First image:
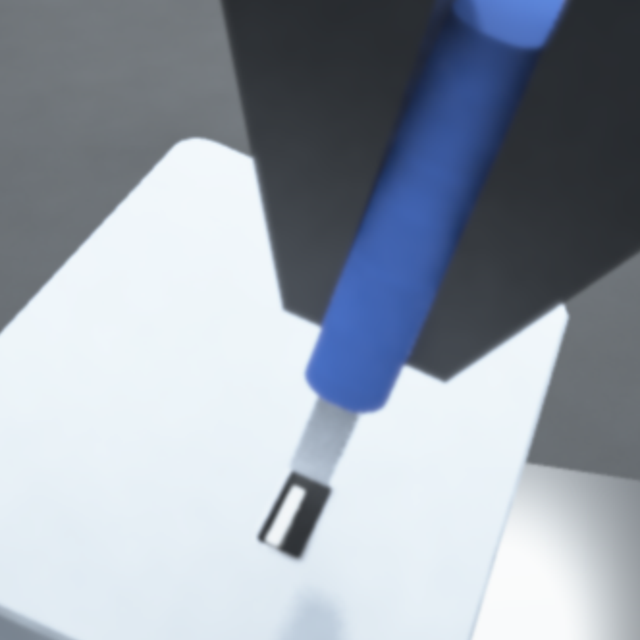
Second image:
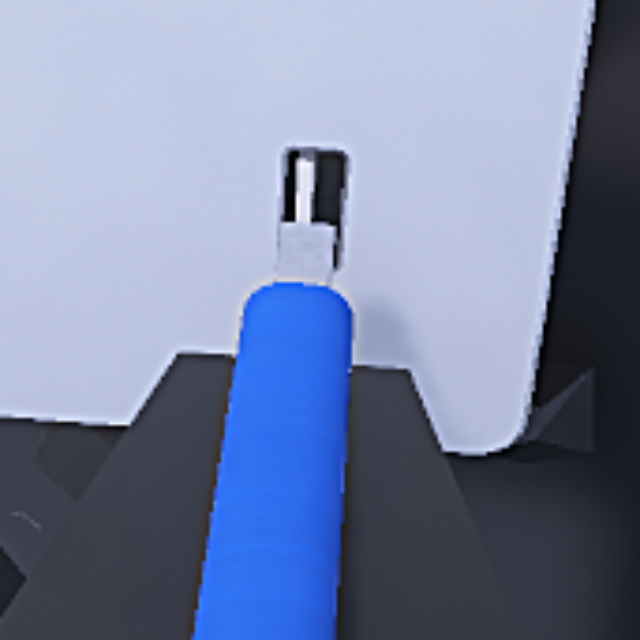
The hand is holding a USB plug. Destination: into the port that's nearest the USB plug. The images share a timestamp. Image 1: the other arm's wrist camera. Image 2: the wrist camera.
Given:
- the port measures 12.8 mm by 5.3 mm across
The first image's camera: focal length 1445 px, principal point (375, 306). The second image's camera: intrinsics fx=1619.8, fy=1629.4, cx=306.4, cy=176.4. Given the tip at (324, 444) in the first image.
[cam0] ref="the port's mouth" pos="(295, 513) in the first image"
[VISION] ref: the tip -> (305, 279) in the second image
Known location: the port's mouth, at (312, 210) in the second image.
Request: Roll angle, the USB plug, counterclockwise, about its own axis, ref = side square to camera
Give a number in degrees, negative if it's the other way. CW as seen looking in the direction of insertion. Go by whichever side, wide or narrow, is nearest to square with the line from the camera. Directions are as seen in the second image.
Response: 2.1
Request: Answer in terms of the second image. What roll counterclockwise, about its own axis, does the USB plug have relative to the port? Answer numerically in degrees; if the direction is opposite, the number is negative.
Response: 0.0
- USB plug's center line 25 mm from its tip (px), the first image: (403, 255)
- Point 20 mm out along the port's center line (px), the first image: (352, 376)
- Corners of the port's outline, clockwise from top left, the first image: (291, 468), (334, 488), (299, 561), (253, 540)
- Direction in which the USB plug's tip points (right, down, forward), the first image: [-0.32, 0.77, 0.56]
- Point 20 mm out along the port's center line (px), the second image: (297, 351)
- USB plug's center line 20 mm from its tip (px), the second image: (288, 440)
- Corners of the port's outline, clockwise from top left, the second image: (286, 149), (345, 153), (337, 269), (281, 265)
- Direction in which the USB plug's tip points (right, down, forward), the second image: [0.06, -0.55, 0.83]
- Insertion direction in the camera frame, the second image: [0.06, -0.55, 0.83]
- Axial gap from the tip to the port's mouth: 10.4 mm
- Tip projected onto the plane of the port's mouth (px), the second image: (312, 210)
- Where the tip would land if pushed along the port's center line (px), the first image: (295, 512)
